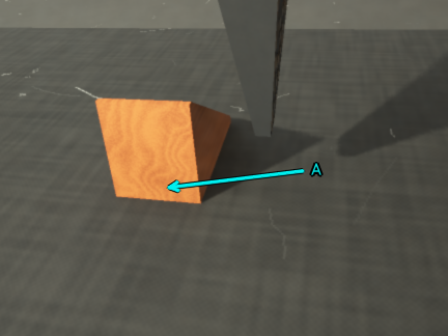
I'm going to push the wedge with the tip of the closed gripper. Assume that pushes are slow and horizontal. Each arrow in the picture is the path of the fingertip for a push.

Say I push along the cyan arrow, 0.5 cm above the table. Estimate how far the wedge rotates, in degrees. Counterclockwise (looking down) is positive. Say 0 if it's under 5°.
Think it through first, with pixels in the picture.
The push goes from [302, 170] to [169, 187].
In the picture, it goes mostly left.
The center of mass is at [170, 137]. Projected to the push's height, it's at [172, 154].
The push's line passes below the center of mass.
Pushing left, below the center of mass, turns it clockwise.
Answer: -22
